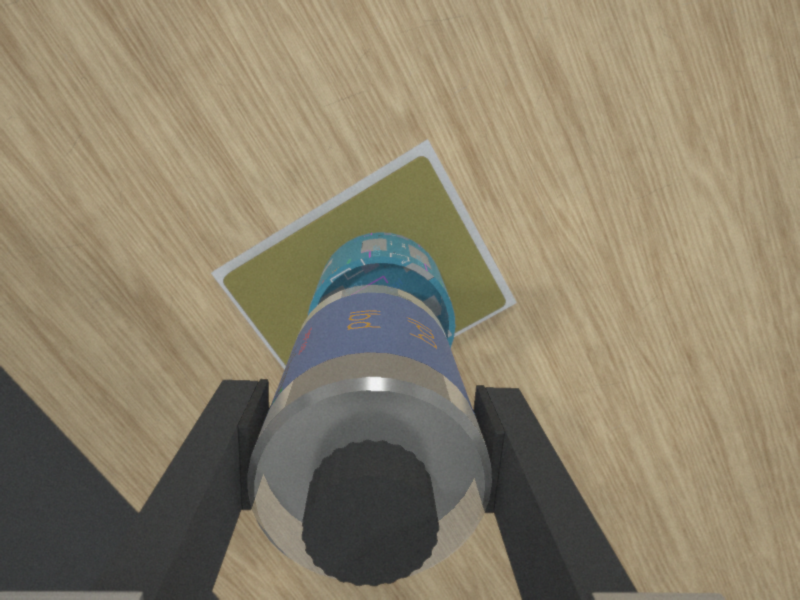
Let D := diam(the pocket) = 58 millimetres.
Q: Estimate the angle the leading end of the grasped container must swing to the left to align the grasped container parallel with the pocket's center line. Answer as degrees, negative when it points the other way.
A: -1

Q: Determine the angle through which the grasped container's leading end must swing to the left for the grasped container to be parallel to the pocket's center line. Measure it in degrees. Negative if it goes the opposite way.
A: -1

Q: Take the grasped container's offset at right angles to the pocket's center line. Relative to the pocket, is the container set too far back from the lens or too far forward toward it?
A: Too far forward toward the lens, 1.8 mm.

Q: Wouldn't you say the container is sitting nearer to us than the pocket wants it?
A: Yes

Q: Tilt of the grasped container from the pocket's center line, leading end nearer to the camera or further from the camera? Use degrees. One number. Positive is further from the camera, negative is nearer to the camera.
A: 2

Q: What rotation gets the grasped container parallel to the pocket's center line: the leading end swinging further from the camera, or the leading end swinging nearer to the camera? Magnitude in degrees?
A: 2° nearer

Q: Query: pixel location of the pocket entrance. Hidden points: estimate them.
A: (381, 328)

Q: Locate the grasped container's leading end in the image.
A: (372, 356)

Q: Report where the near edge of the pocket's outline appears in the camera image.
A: (382, 262)

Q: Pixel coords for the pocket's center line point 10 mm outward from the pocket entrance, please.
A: (381, 337)

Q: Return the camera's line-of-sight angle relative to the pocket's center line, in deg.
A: 23

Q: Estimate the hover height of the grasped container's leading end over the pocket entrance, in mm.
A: 30.7

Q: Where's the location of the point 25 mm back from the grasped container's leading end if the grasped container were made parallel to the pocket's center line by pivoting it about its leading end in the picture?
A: (371, 390)

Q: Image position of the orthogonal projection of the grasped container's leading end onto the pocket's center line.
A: (381, 360)

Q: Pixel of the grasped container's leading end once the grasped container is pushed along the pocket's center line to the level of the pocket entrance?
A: (373, 324)
